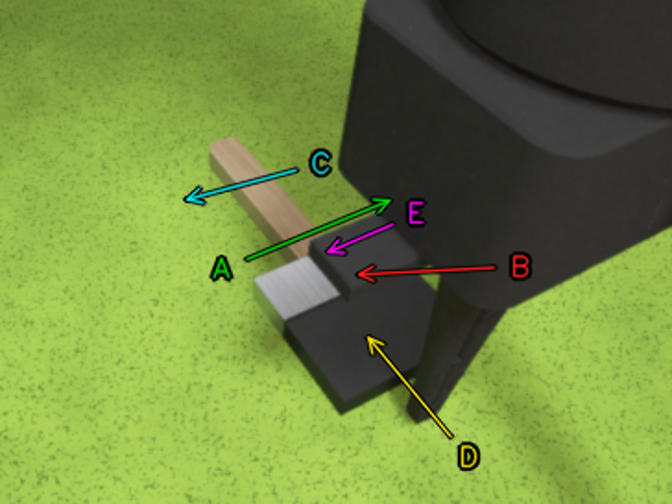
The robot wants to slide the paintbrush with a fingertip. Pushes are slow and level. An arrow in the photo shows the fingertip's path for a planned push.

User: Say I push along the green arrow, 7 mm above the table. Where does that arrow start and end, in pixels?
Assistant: From [246, 259] to [389, 200]

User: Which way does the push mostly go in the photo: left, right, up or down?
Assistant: right

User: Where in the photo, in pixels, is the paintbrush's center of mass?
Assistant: [326, 274]

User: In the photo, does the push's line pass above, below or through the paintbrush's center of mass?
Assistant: Above it

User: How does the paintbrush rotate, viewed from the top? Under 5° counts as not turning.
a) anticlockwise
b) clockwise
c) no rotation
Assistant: b
